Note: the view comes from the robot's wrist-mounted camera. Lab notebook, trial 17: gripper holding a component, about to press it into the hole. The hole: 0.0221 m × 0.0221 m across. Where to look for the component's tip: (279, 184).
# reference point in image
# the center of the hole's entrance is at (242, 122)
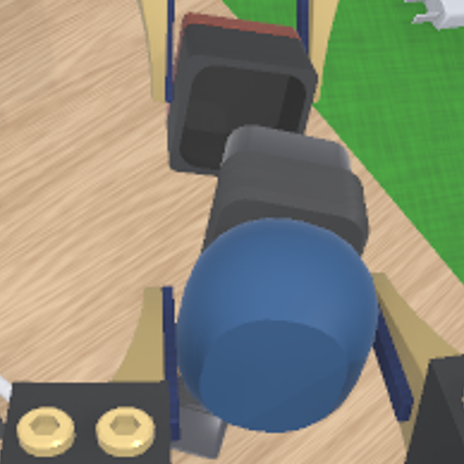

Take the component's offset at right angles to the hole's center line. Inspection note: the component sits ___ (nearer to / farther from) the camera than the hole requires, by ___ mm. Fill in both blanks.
Farther from, 6 mm
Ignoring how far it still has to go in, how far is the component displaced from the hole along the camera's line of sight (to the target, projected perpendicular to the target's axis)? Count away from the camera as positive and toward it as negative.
+6 mm
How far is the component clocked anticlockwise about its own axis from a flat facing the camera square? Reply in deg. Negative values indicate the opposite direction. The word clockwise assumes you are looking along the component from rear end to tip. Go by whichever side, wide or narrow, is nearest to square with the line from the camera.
-12
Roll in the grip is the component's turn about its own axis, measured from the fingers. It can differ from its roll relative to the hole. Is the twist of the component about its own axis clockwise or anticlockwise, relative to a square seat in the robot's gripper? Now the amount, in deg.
Clockwise, 11 deg
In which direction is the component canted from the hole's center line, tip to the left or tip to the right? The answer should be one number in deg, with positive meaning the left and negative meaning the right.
-8
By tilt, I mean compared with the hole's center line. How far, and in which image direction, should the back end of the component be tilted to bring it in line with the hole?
8° to the right
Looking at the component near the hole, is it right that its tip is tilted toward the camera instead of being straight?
No
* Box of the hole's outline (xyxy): [176, 62, 310, 177]
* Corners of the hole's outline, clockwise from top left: (195, 62), (310, 77), (285, 177), (176, 164)
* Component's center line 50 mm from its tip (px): (273, 377)
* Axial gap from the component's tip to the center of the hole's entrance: 15 mm
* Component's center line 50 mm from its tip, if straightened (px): (334, 384)
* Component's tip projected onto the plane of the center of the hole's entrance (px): (267, 142)
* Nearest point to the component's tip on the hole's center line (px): (252, 162)
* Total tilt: 9 deg
